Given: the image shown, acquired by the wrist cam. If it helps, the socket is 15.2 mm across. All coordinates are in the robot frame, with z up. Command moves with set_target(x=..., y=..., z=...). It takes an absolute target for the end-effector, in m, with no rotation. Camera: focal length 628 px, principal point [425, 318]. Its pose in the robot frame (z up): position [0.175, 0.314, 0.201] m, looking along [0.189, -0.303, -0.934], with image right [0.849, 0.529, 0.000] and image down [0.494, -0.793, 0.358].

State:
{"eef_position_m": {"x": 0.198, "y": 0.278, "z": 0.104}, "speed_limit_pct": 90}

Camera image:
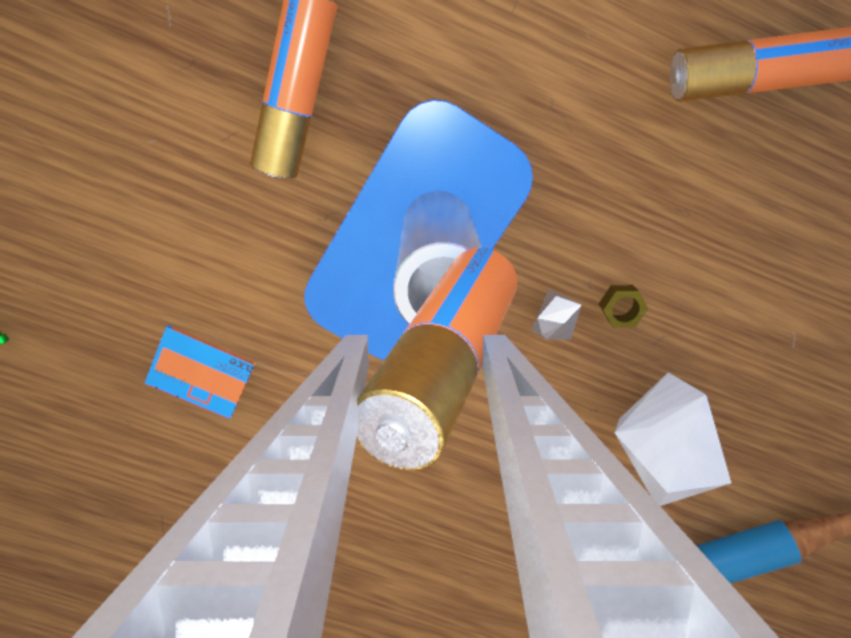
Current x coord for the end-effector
0.198
